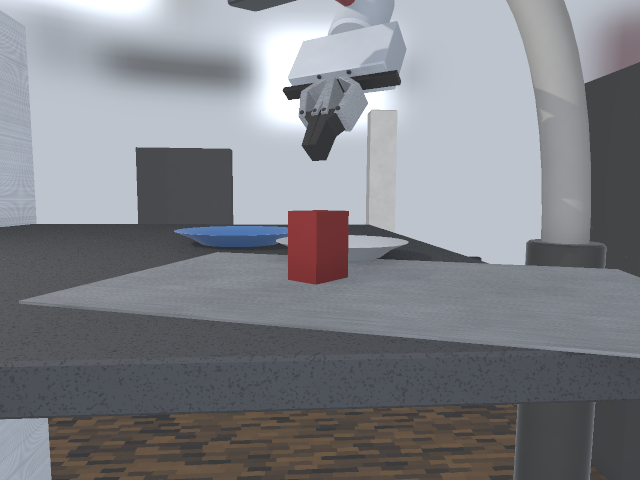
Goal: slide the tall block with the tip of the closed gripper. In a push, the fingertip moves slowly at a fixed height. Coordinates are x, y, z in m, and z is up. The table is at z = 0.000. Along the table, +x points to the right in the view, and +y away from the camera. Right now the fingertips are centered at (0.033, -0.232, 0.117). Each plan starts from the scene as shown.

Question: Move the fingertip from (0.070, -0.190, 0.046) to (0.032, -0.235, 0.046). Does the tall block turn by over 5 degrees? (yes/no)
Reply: yes

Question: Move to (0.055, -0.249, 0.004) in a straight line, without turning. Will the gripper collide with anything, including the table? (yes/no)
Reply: yes

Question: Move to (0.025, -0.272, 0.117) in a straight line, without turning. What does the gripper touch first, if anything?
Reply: Nothing

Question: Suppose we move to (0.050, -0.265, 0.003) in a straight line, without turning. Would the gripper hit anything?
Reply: Yes.
